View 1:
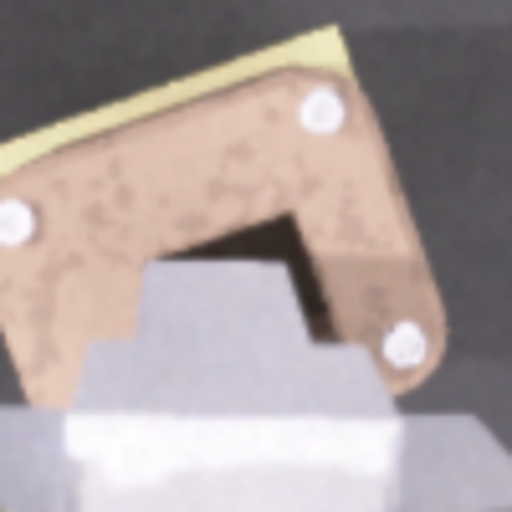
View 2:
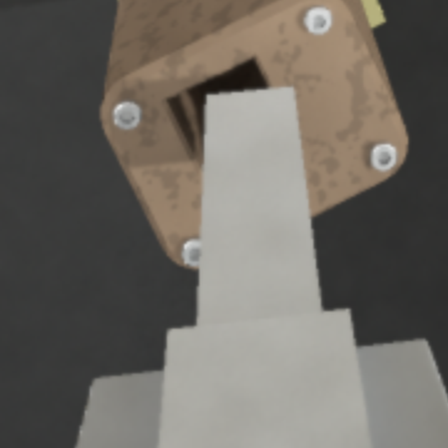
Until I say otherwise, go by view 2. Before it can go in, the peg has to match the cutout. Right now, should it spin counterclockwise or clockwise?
counterclockwise

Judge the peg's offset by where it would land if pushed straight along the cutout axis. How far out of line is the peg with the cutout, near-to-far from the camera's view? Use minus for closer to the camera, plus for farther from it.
-1.6 mm

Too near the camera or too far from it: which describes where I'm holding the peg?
Too near the camera.

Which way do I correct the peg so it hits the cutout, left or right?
left

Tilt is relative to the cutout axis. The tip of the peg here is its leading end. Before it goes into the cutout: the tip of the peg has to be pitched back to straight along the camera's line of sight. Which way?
Toward the lens

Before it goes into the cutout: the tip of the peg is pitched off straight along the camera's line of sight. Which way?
Away from the lens
